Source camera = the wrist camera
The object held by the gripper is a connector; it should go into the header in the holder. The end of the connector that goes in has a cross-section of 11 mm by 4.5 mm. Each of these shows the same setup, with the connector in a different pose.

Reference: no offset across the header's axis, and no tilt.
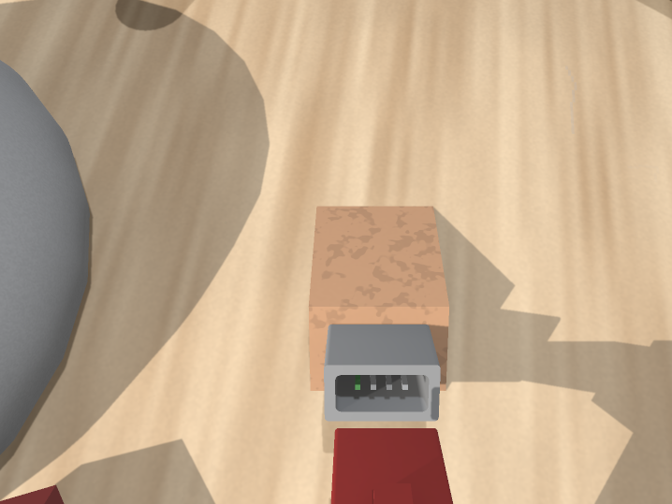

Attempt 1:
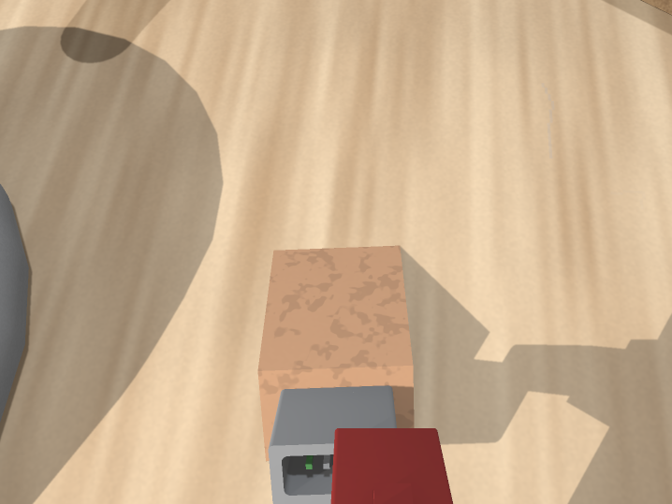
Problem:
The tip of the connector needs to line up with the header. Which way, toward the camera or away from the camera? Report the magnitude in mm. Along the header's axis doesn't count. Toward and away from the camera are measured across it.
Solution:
away, 4.2 mm
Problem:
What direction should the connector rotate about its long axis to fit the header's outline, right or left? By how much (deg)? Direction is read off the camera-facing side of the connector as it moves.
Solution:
left, 2.3 degrees
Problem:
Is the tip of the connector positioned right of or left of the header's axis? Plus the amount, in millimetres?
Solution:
right, 5.6 mm
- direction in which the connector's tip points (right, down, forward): [0.00, -0.26, 0.97]

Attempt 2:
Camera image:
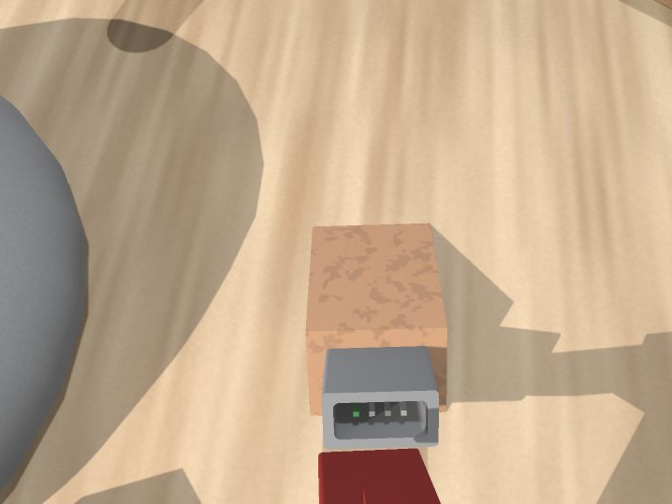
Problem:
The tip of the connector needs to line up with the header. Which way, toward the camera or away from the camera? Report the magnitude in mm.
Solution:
away, 0.1 mm
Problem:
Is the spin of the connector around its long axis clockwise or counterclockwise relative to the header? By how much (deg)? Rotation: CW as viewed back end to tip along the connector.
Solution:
clockwise, 1.7 degrees
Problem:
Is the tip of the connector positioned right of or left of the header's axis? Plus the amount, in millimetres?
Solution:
left, 1.6 mm
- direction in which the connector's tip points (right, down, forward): [-0.08, -0.08, 0.99]

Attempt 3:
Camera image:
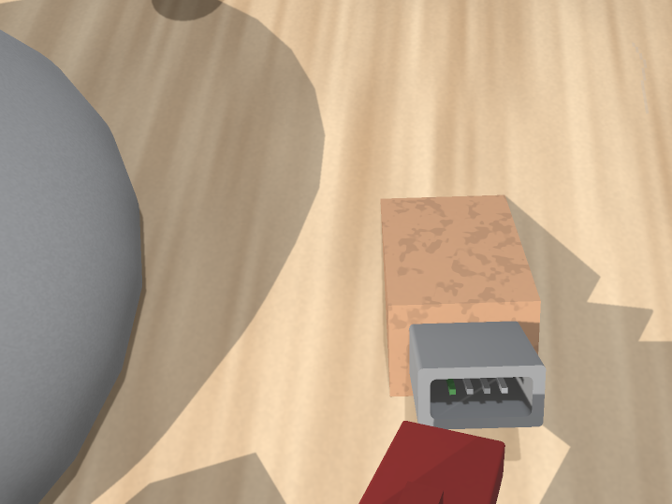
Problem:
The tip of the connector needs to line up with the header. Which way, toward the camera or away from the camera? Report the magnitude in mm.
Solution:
toward, 1.3 mm
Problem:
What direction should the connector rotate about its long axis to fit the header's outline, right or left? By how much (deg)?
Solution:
left, 1.8 degrees
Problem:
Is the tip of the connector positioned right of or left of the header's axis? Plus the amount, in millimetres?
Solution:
left, 4.6 mm
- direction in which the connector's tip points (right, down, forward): [0.36, -0.27, 0.89]

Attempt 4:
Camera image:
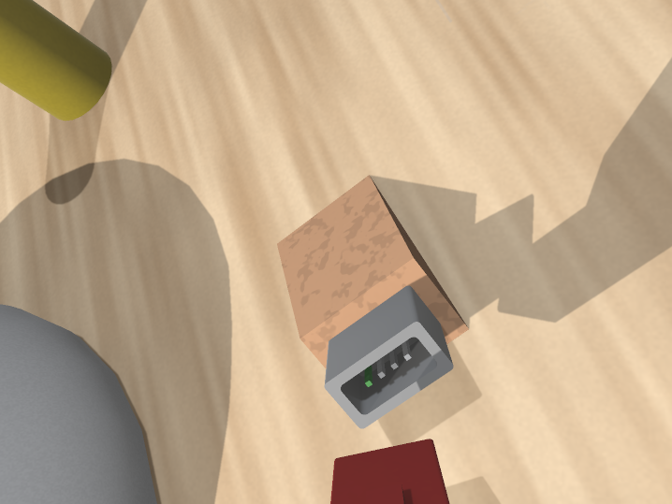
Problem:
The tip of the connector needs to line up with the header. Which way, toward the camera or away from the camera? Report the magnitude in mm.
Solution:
toward, 5.4 mm
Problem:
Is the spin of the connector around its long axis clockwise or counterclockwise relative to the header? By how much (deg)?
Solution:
clockwise, 24.8 degrees
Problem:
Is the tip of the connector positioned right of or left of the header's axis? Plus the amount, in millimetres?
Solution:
left, 1.1 mm
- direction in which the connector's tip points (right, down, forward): [0.01, -0.09, 1.00]

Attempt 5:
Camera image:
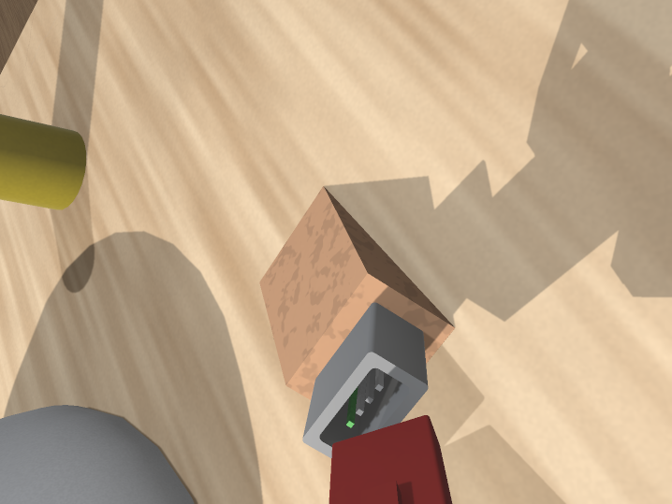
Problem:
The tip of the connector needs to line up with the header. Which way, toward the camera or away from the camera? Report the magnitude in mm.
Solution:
toward, 1.8 mm
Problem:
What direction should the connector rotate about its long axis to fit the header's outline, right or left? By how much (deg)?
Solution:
left, 37.4 degrees
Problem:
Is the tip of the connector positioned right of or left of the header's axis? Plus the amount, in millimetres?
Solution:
right, 2.6 mm
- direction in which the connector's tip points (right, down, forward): [0.00, -0.26, 0.97]

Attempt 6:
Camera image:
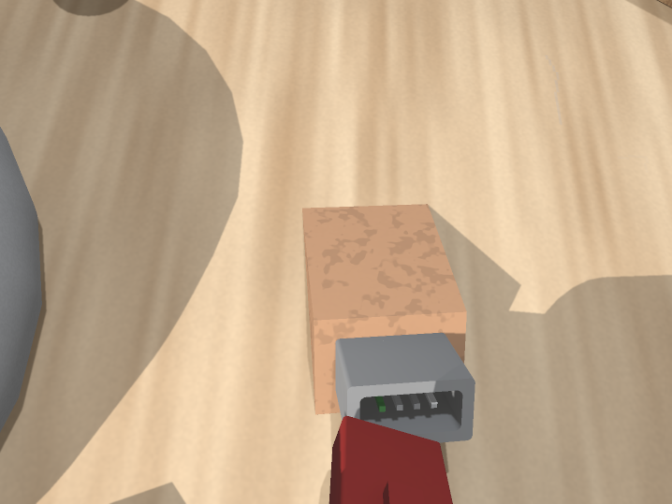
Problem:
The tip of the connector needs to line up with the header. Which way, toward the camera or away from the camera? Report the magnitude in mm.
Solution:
toward, 1.1 mm
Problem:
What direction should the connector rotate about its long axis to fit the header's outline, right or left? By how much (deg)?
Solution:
left, 18.1 degrees
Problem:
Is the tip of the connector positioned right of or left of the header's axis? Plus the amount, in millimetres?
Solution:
left, 3.7 mm
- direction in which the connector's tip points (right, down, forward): [0.00, -0.26, 0.97]
